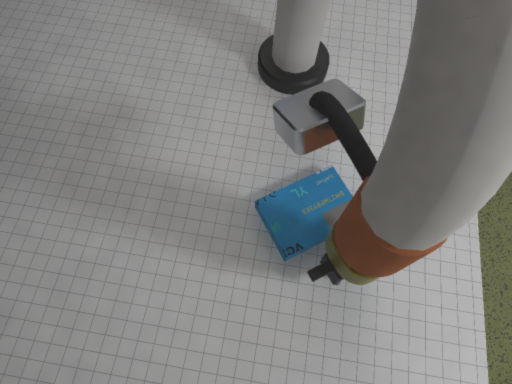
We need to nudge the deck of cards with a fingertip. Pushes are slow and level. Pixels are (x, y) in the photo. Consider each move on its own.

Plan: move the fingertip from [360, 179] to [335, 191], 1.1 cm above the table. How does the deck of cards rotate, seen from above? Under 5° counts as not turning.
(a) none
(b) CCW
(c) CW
a

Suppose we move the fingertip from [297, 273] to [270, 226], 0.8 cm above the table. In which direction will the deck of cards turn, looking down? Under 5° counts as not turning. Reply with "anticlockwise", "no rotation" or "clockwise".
clockwise

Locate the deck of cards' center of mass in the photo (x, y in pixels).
[308, 211]

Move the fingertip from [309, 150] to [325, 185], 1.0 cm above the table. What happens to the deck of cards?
It slides, and turns clockwise by about 15° (seen from above).

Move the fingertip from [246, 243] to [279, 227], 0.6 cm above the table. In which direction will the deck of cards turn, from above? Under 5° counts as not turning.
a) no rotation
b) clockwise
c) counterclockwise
a

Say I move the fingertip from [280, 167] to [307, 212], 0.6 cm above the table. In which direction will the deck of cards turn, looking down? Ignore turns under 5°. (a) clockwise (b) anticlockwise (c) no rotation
c

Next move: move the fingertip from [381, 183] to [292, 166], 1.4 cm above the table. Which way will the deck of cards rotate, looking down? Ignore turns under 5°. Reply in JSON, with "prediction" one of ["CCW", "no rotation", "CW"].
{"prediction": "CCW"}

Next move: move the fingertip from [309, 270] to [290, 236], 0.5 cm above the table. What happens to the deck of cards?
It slides, and turns clockwise by about 20° (seen from above).

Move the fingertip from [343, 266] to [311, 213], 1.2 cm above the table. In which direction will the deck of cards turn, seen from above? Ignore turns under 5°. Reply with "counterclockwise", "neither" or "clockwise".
neither

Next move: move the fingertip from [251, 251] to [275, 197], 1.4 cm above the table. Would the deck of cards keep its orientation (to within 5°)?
No

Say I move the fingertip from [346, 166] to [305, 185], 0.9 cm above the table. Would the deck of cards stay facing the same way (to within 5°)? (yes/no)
no

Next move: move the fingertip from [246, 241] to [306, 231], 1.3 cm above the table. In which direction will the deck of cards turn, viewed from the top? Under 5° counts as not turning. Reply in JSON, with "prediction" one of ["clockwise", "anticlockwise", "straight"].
{"prediction": "anticlockwise"}

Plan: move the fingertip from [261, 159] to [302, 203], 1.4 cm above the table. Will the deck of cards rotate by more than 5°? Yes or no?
No

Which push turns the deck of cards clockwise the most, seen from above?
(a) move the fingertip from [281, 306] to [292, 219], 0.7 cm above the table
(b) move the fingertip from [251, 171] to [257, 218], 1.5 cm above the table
(a)
